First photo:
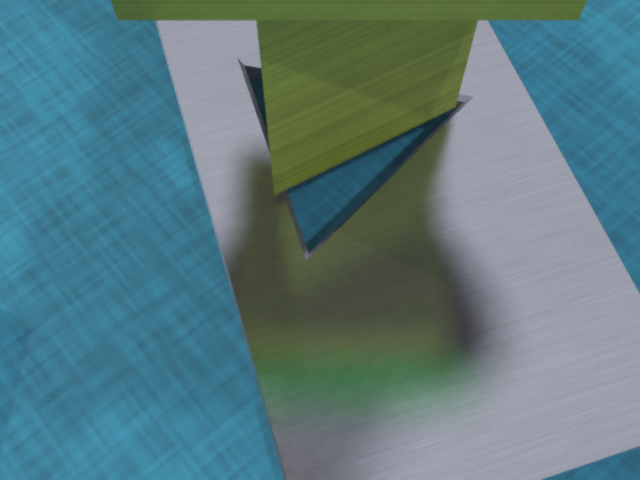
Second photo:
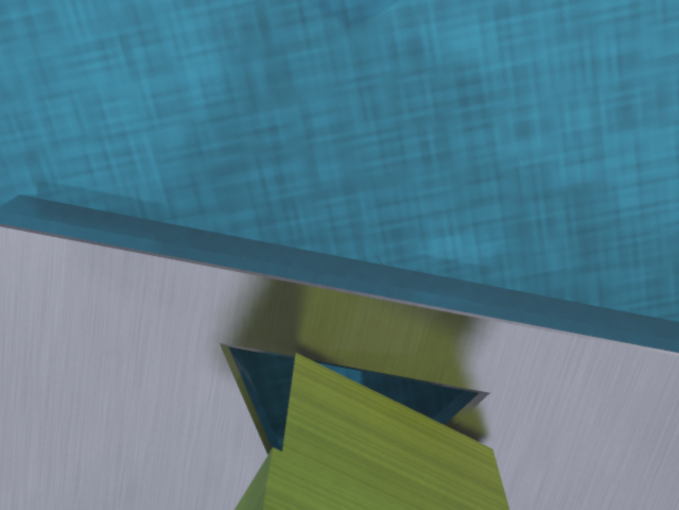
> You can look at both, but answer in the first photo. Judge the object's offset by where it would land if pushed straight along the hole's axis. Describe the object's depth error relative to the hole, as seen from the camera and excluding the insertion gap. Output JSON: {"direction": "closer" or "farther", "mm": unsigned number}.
{"direction": "farther", "mm": 5.1}
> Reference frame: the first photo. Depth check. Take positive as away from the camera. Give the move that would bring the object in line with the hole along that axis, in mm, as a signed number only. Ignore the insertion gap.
-5.1
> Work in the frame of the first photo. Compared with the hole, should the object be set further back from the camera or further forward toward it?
Further forward
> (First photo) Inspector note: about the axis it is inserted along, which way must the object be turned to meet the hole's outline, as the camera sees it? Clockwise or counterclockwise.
counterclockwise
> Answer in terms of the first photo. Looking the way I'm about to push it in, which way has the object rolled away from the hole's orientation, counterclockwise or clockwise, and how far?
Clockwise, 17°.
